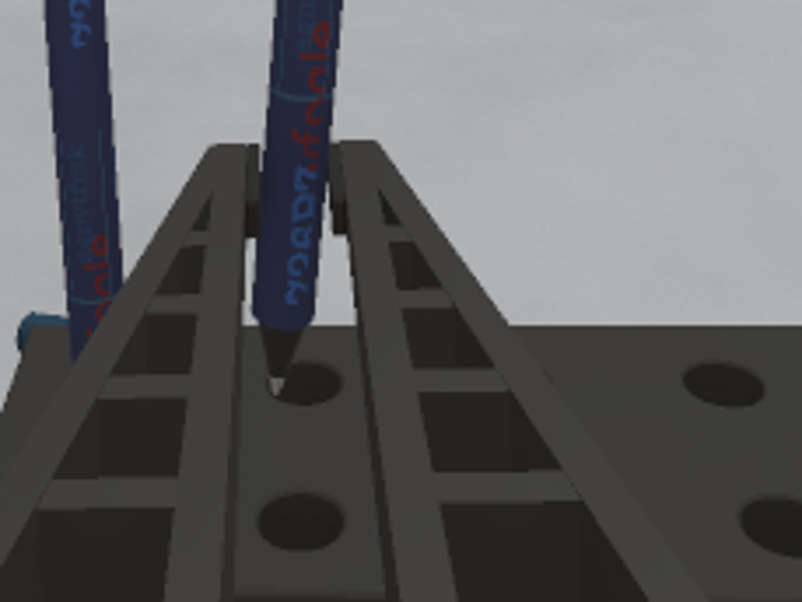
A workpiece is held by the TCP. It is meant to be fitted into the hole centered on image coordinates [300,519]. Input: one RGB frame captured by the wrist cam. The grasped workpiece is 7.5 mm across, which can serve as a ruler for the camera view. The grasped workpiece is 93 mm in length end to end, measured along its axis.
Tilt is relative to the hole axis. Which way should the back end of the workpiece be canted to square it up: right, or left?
It should be canted left.

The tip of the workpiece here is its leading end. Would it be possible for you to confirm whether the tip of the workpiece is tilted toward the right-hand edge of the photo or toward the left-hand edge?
It is tilted toward the left-hand edge.

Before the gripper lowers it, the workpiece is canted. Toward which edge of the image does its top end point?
Right

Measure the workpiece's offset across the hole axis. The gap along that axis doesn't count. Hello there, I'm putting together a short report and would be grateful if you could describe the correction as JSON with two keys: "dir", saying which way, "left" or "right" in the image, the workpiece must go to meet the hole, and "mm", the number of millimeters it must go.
{"dir": "right", "mm": 2}

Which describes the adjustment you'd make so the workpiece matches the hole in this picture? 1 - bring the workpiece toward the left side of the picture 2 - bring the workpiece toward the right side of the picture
2

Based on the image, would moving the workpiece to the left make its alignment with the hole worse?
Yes

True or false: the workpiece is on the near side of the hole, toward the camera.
False

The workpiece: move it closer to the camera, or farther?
Closer

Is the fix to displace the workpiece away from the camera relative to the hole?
No
